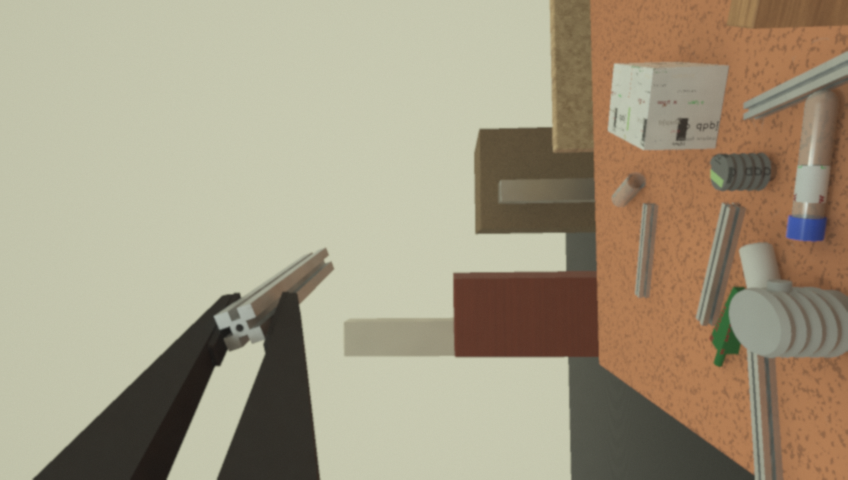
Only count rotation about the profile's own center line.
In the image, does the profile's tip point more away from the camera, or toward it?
Away
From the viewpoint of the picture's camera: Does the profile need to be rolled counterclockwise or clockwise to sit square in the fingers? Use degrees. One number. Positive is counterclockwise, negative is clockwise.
-19
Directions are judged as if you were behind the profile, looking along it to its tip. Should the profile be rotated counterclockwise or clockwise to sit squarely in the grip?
Clockwise
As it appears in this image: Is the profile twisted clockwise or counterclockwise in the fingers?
Counterclockwise
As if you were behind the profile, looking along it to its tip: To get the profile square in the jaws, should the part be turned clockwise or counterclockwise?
Clockwise
